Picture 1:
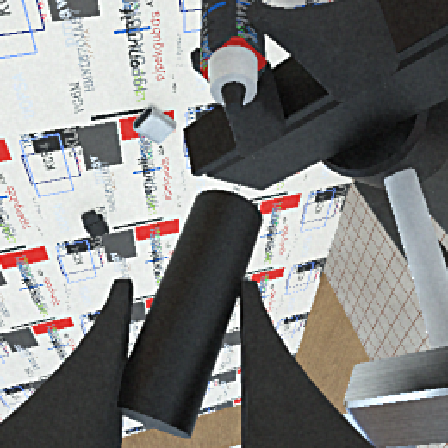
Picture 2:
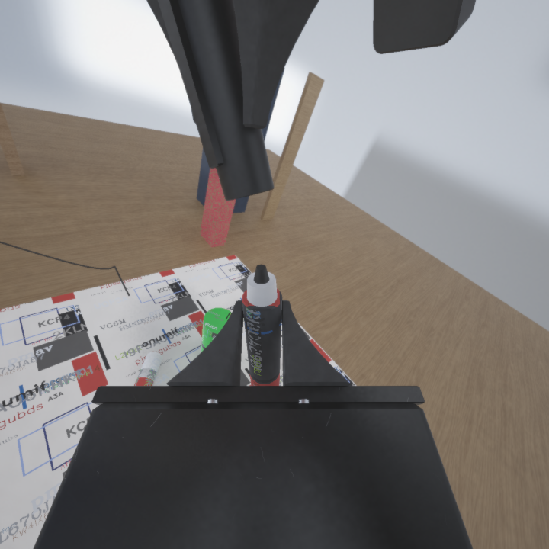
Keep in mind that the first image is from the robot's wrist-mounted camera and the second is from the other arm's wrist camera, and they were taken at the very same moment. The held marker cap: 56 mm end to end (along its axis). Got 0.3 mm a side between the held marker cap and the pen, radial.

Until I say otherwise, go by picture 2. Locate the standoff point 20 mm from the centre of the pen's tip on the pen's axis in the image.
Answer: [259, 226]

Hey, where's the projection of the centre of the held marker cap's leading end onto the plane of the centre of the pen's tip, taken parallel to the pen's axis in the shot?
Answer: [254, 267]

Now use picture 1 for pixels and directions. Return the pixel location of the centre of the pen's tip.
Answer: [233, 108]

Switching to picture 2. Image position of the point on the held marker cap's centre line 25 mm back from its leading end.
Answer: [230, 117]

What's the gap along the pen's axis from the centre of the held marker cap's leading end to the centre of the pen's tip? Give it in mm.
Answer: 32.9 mm

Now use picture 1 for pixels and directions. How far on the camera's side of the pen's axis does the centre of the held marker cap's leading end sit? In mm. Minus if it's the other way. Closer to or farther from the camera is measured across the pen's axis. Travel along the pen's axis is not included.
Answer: -2.6

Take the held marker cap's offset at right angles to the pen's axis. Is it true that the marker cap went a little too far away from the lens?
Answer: Yes

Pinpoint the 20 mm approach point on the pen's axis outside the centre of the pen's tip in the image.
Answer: [235, 164]

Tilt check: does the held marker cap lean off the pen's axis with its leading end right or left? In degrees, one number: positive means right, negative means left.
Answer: 18

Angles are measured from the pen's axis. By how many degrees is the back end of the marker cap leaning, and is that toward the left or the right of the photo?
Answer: 18°, toward the left.

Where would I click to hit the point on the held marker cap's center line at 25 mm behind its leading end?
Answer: [197, 294]

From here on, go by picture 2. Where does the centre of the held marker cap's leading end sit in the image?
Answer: [250, 194]

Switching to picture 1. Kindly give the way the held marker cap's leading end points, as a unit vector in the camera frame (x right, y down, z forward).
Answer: [0.33, -0.83, 0.46]

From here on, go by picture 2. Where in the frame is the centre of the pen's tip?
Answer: [261, 267]

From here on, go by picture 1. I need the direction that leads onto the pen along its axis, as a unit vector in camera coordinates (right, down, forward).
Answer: [0.01, -0.87, 0.49]

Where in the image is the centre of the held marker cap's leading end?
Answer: [228, 210]

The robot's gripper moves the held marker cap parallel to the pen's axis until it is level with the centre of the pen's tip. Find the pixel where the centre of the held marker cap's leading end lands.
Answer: [227, 114]

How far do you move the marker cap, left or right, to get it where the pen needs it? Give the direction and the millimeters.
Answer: 1.9 mm right

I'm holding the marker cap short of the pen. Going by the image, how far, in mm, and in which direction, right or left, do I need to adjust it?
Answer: 1.9 mm, right

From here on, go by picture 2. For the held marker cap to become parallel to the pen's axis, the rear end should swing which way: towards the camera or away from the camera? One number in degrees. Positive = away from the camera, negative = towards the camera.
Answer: -14

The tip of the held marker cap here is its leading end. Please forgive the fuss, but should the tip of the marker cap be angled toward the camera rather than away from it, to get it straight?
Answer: No

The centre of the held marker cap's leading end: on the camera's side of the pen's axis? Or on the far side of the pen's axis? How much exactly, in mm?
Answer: 0.4 mm to the camera's side
